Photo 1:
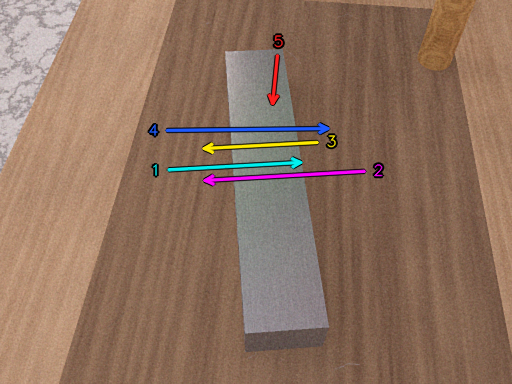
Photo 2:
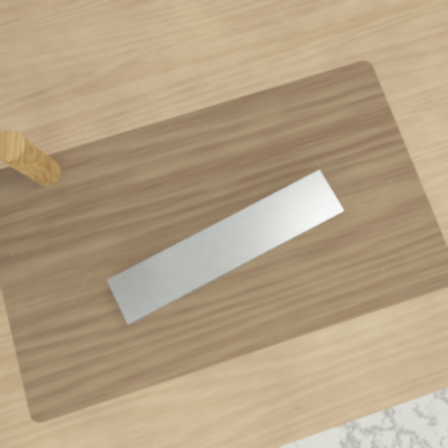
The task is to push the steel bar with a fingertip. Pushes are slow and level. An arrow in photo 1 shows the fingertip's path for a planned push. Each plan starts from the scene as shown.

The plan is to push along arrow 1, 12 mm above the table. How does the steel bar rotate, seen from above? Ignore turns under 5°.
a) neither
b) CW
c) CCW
b

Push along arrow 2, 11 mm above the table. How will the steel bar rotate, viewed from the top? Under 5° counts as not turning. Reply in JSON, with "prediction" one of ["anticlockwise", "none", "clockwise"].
{"prediction": "anticlockwise"}

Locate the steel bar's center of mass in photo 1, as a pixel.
(266, 177)

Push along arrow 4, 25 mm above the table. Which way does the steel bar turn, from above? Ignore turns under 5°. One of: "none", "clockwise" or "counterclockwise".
clockwise
